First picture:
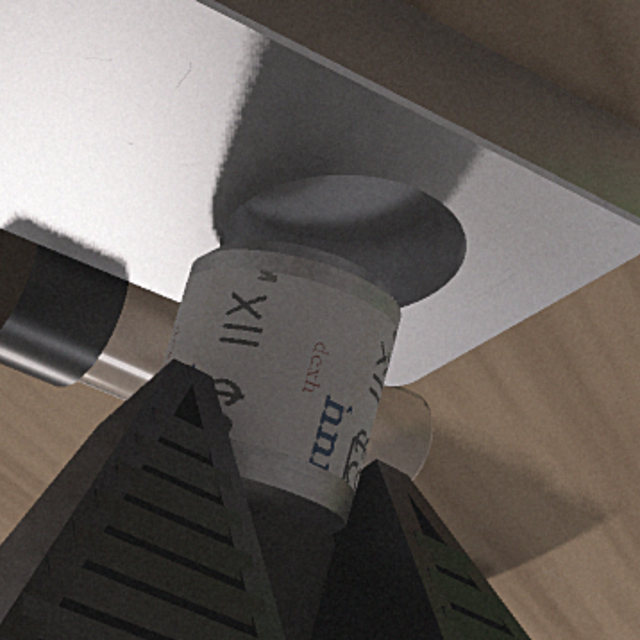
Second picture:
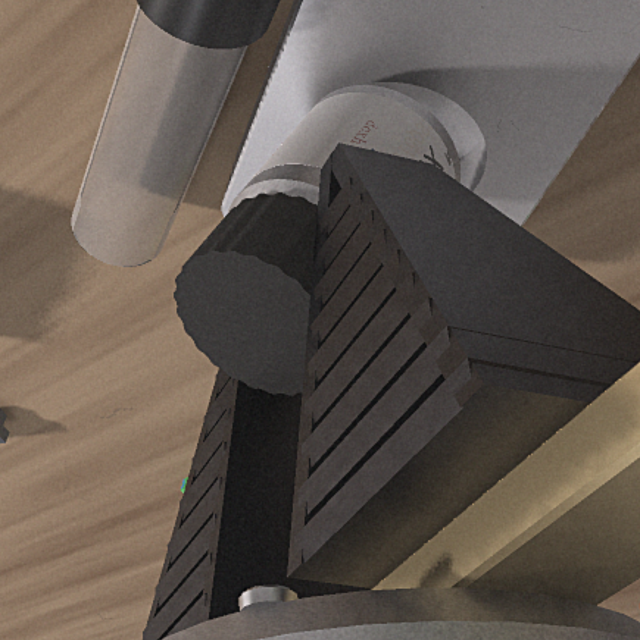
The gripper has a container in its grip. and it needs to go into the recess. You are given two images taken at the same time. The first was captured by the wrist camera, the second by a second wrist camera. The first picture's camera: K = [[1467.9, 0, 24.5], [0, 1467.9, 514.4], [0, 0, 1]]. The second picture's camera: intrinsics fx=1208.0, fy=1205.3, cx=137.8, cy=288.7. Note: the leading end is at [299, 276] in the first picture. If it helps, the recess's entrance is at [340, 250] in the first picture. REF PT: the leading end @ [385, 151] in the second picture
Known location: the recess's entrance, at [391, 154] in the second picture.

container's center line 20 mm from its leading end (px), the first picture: [250, 453]

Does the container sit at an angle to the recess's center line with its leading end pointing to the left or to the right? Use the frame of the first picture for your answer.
right

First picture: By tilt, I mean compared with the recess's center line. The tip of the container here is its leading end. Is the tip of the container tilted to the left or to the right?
The tip is tilted to the right.

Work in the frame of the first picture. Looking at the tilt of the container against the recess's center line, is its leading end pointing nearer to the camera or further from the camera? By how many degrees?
nearer, 14°

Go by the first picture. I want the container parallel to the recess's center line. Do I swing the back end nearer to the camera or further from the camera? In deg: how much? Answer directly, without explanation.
nearer, 14°
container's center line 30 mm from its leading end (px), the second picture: [287, 280]
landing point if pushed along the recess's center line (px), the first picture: [301, 245]
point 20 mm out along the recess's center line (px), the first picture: [332, 413]
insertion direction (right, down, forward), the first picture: [0.13, -0.90, 0.40]
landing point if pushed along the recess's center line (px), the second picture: [389, 131]
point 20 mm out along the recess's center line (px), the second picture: [374, 256]

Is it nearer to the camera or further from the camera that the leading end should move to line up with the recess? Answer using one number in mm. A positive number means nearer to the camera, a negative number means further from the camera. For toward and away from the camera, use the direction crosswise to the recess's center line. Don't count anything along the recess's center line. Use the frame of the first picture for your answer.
-1

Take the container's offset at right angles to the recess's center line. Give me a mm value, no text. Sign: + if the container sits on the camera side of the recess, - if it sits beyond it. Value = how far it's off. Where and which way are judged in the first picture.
1

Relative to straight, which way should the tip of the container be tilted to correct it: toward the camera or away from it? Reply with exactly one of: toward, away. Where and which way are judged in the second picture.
toward

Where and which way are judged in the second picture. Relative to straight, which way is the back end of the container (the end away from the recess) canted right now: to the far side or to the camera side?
Camera side
